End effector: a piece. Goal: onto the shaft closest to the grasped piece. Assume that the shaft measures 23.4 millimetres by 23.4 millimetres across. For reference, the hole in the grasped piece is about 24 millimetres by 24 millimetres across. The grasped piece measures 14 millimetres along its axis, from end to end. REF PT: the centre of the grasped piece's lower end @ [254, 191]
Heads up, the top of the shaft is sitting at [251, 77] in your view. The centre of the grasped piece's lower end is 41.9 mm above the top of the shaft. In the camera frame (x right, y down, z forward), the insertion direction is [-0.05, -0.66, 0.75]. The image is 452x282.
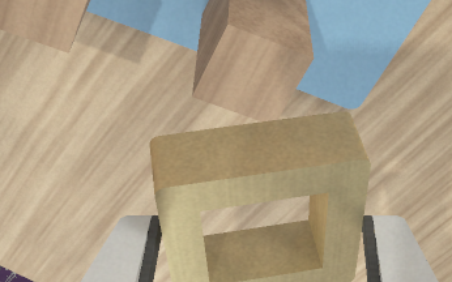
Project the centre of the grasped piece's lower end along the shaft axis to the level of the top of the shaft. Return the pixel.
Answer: [253, 80]

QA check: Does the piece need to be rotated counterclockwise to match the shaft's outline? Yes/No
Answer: No

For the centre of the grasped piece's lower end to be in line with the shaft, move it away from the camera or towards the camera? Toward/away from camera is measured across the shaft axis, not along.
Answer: towards

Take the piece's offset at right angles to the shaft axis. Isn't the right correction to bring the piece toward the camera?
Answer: Yes

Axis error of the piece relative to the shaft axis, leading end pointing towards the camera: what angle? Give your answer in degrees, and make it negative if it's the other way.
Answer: 5.5

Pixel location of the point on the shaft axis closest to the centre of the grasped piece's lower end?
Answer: [252, 188]

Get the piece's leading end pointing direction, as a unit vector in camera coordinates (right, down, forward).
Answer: [-0.20, -0.72, 0.67]

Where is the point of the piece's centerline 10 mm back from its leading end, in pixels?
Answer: [262, 228]

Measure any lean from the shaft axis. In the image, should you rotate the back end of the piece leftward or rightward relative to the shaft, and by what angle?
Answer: Leftward, 9.4°

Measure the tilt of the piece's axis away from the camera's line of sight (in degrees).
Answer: 48.6

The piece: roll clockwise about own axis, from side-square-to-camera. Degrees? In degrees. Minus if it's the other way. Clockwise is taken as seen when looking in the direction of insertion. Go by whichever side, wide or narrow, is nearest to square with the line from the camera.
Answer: 7.4

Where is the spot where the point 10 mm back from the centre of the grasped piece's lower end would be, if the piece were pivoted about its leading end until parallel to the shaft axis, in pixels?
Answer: [254, 225]
